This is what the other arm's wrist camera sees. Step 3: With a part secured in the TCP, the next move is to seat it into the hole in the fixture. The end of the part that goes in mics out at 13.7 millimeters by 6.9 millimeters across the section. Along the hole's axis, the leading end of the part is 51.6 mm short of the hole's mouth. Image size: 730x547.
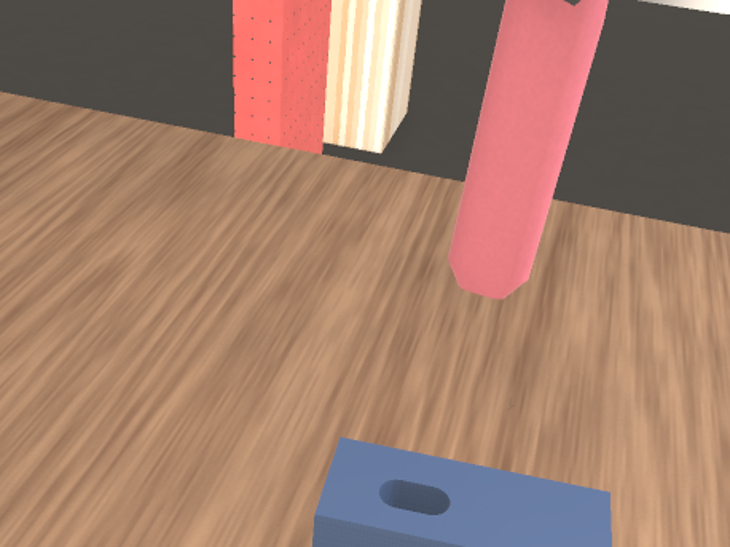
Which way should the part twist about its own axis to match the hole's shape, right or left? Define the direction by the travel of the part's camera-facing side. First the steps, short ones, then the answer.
Across its lower end, its midline runs from x=459, y=282 to x=505, y=297
Matched to the hole, that would run from x=458, y=284 to x=506, y=295
So it's rolled about 13° left
Answer: right
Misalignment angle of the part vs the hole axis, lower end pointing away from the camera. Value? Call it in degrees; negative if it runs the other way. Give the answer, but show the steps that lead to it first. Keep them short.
If it were straight, the part would be seen about 60° from end-on
It's seen about 66° from end-on
Its upper end leans 66 - 60 = 6° away from the camera, so its lower end points towards the camera
Answer: -6
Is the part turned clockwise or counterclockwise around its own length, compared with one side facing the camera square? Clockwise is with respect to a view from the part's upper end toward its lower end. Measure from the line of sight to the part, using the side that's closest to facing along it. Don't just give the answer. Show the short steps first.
Across its lower end, its midline runs from x=459, y=282 to x=505, y=297
Square to the camera, that would run from x=458, y=284 to x=506, y=295
So it's rolled about 10° clockwise
Answer: clockwise
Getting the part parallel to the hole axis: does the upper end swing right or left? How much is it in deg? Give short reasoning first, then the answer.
Lower end at x=482, y=290
30 mm back along its center line: x=531, y=100
If it were straight, that would be at x=524, y=106
The difference has a component of 5.8 px right
At about 7.06 px/mm, that's 5.8 / 7.06 = 0.8 mm
Its upper end leans asin(0.8 / 30) = 2° that way, so its lower end points left
Answer: left, 2 degrees
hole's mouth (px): x=414, y=497
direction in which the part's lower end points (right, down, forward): [-0.13, 0.79, 0.60]
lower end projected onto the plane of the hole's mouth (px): x=433, y=501
